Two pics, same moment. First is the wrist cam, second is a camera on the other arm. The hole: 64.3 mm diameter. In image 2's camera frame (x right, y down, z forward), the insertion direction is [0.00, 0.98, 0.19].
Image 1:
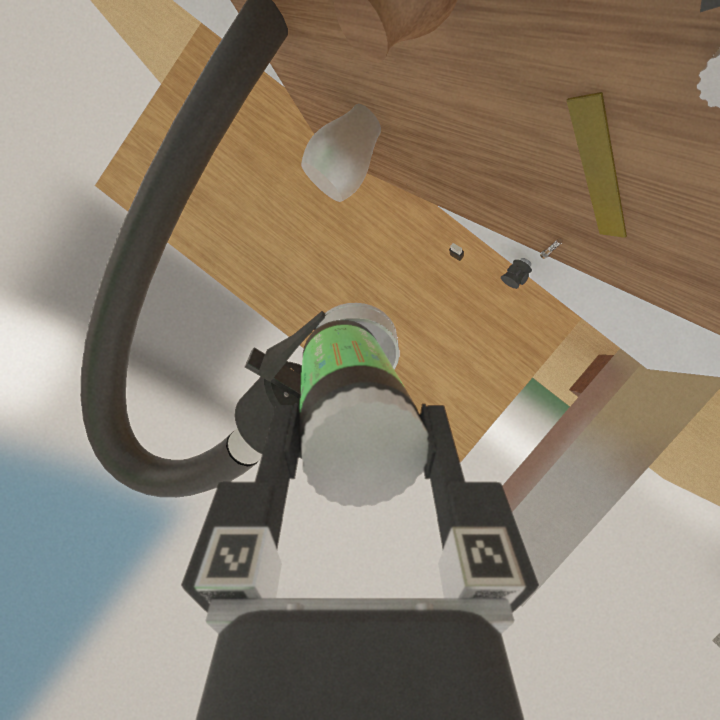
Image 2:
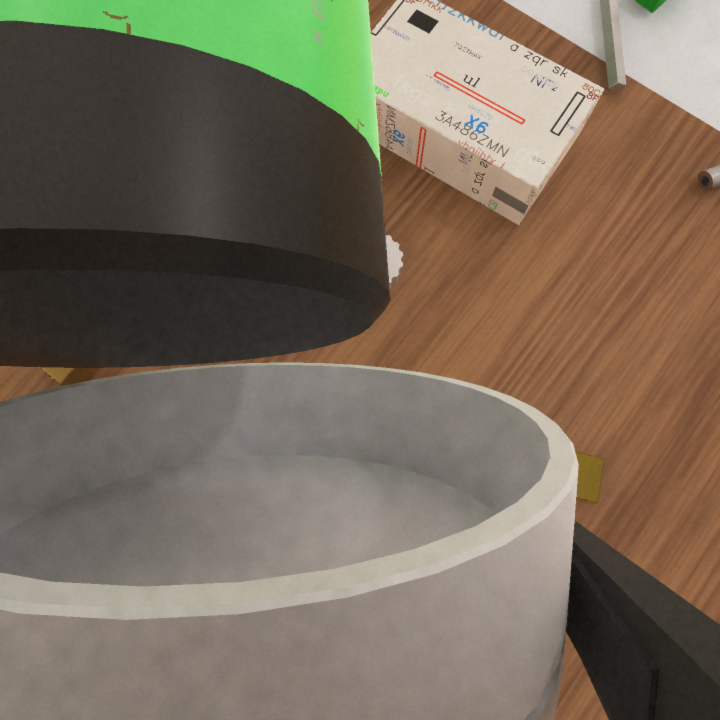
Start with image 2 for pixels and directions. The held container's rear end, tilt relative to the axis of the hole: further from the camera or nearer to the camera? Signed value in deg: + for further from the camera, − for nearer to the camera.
+18.0

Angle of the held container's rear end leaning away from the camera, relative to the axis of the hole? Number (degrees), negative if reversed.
+18.0

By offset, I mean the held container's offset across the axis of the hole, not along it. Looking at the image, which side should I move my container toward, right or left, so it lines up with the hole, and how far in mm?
Right, 12.2 mm
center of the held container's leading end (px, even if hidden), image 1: (341, 356)
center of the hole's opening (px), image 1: (355, 356)
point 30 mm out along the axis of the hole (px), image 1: (354, 382)
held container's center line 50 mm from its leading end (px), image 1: (349, 387)
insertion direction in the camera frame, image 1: [0.00, -0.63, 0.78]
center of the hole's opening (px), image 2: (248, 422)
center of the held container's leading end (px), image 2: (127, 337)
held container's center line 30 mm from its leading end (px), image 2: (121, 75)
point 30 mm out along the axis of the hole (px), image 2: (237, 139)
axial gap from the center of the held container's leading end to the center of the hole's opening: 9.7 mm
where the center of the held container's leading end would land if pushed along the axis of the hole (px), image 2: (133, 424)
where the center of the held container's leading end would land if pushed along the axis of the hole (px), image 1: (341, 348)

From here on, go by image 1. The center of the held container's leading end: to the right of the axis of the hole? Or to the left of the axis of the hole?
left
